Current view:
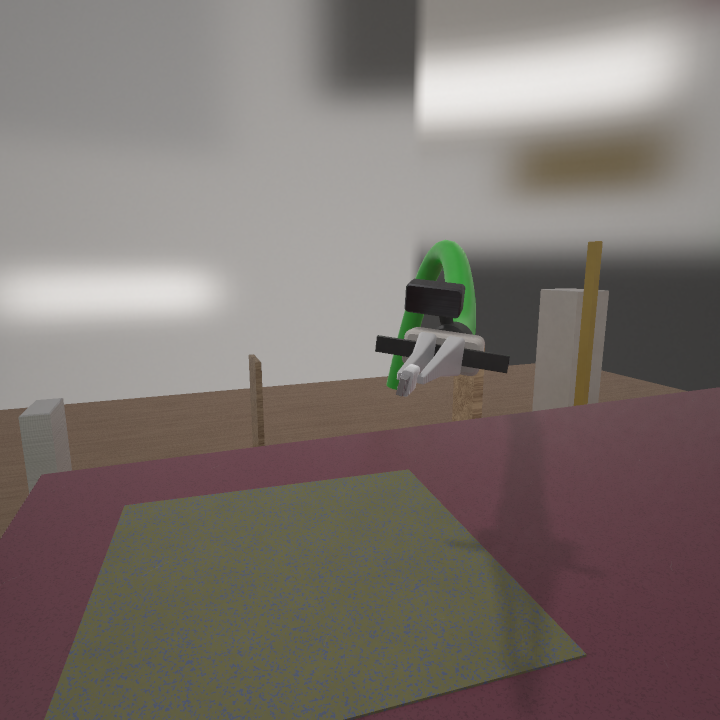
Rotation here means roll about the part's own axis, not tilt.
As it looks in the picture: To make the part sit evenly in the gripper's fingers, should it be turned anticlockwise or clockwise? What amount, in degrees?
7.8° anticlockwise
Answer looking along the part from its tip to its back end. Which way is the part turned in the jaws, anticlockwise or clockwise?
clockwise
